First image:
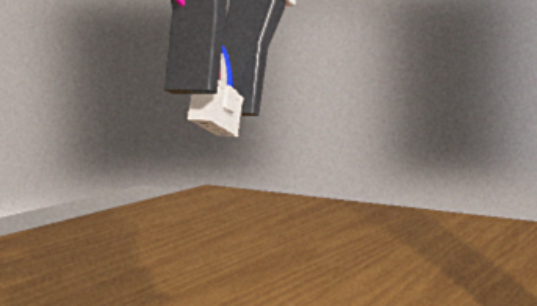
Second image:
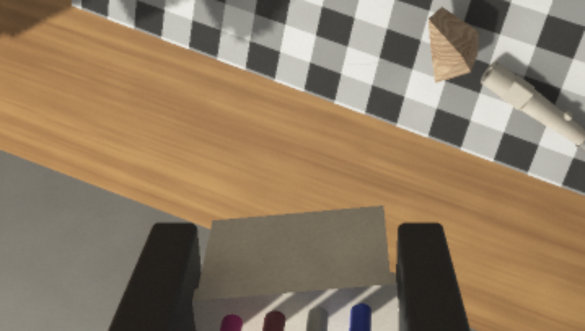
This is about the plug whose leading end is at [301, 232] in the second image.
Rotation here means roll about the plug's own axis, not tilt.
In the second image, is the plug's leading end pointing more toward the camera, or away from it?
away
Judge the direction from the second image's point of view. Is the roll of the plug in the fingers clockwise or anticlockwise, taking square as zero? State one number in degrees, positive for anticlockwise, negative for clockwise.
+6
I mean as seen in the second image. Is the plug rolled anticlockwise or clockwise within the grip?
anticlockwise
